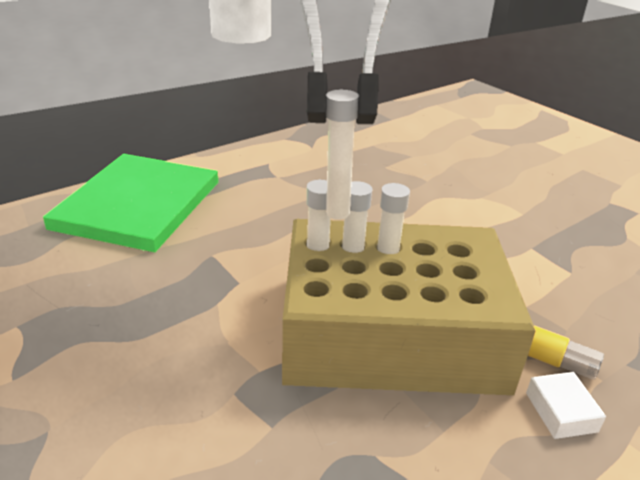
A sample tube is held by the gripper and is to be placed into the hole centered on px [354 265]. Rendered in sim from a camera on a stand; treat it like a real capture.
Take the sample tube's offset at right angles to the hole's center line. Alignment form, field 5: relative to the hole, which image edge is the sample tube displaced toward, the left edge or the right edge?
Left edge

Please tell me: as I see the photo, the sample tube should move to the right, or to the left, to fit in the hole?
To the right

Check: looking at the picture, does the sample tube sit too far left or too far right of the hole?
Too far left

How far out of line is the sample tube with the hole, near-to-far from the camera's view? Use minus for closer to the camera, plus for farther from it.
+7.3 mm

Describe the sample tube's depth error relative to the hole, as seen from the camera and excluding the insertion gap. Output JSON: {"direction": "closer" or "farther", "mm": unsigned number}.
{"direction": "farther", "mm": 7.3}
